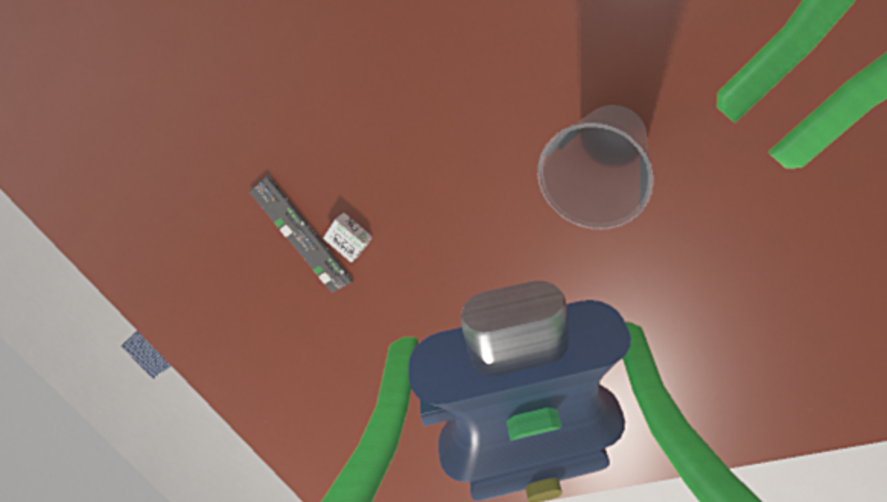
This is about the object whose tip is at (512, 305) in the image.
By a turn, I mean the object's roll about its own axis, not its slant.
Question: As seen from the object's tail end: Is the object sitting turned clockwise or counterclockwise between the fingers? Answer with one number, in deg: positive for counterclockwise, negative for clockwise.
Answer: -8
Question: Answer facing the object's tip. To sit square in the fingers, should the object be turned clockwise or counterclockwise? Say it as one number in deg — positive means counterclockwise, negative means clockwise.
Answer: -8
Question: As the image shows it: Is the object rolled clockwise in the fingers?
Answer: No
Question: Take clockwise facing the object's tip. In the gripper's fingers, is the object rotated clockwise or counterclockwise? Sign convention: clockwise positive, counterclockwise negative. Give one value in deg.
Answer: -8
